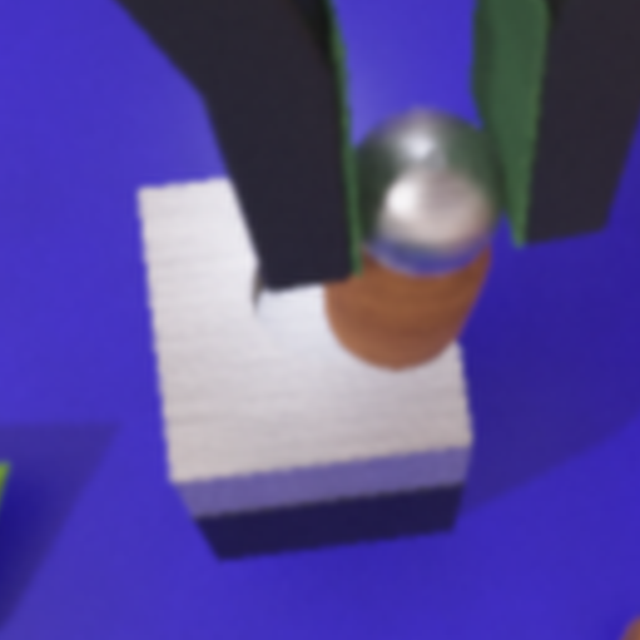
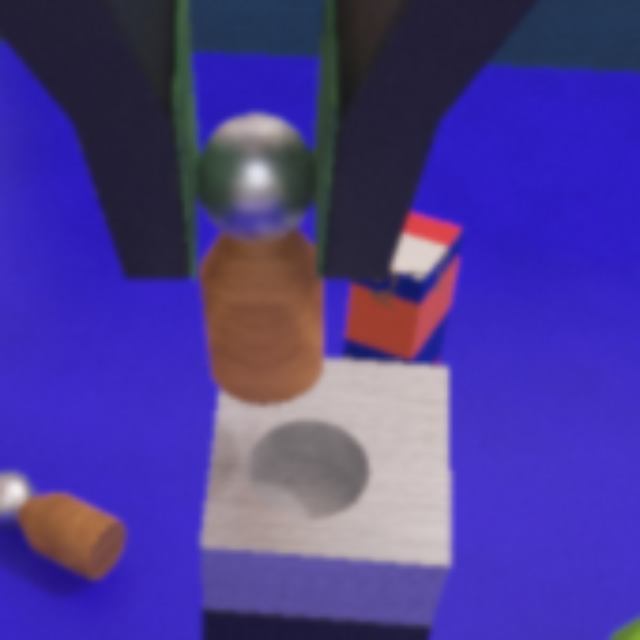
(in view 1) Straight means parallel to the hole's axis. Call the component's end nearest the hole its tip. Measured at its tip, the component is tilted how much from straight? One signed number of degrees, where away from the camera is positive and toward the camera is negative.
+3°
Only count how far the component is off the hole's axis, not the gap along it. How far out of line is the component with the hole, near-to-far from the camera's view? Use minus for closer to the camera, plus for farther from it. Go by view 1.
-6.8 mm
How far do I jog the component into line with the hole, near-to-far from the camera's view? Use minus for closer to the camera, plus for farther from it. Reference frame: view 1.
+6.8 mm
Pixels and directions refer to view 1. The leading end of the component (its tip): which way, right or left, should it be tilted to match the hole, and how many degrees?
Right, 4°
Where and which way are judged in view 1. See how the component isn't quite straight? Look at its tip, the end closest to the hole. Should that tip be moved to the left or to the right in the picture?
Right
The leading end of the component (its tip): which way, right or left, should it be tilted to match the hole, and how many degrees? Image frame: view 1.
Right, 4°
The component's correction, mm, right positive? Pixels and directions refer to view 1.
-7.6 mm
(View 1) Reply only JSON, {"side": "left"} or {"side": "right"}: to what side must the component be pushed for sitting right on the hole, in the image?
{"side": "left"}
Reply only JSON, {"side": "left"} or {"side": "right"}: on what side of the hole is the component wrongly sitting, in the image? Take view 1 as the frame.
{"side": "right"}
